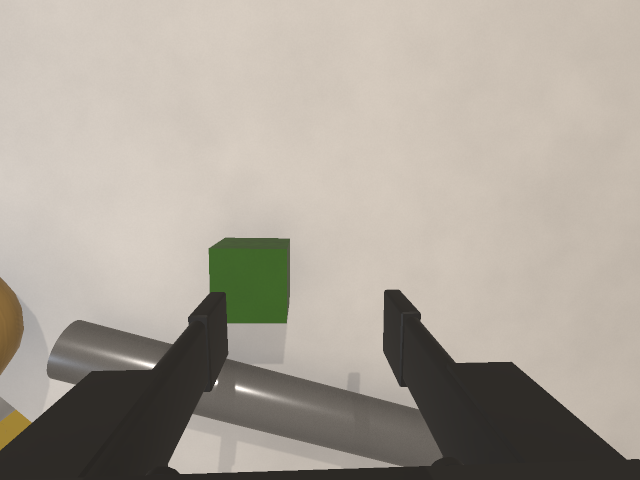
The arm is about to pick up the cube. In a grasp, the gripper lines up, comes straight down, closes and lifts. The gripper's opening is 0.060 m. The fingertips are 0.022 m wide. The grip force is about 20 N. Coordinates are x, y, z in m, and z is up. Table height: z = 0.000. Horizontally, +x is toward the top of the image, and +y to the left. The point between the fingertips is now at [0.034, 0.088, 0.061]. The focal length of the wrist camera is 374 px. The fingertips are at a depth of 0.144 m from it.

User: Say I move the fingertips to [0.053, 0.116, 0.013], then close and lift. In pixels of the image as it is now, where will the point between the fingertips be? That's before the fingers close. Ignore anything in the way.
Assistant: [249, 252]

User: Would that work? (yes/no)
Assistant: yes

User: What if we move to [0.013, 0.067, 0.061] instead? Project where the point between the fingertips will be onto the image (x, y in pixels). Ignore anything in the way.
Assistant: [361, 372]

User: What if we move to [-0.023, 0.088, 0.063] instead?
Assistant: [309, 460]

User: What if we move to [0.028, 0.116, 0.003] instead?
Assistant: [255, 294]

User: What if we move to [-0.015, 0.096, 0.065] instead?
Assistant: [287, 446]

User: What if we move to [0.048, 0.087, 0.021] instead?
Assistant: [308, 264]

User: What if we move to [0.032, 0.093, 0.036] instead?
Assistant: [295, 305]
